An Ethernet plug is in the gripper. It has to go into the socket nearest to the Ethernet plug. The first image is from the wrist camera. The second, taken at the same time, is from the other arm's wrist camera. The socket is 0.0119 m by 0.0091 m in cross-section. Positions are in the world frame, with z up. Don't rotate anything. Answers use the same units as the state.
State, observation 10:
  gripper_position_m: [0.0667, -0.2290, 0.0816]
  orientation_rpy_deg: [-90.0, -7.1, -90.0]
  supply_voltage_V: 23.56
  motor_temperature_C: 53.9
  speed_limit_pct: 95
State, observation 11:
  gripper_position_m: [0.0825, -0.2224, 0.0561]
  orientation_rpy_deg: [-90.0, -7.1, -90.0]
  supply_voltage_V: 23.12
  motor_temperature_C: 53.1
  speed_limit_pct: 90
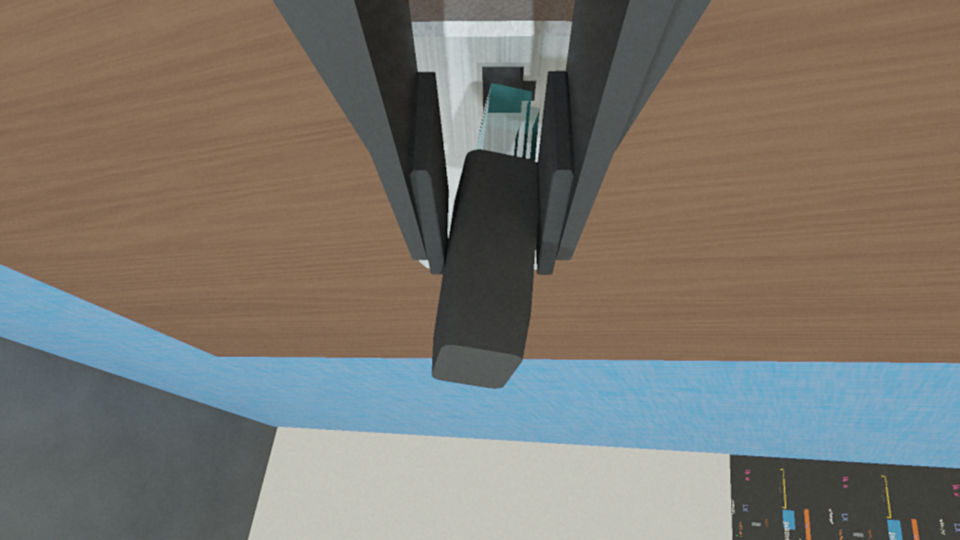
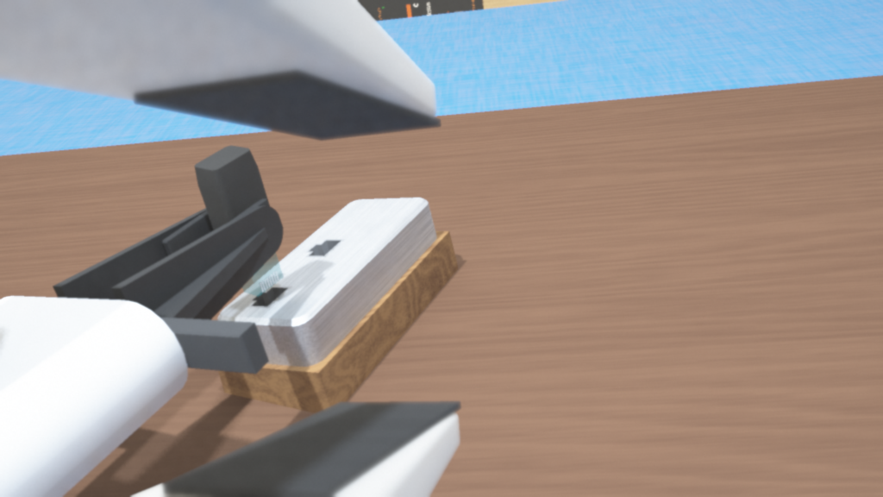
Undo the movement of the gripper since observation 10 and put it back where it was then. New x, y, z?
[0.0667, -0.2290, 0.0816]
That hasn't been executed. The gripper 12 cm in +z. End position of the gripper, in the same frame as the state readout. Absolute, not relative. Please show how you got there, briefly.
Now at [0.0825, -0.2224, 0.0561]
Move by [0.0000, 0.0000, 0.1200]
x: 0.0825 + 0.0000 = 0.0825
y: -0.2224 + 0.0000 = -0.2224
z: 0.0561 + 0.1200 = 0.1761
So: [0.0825, -0.2224, 0.1761]
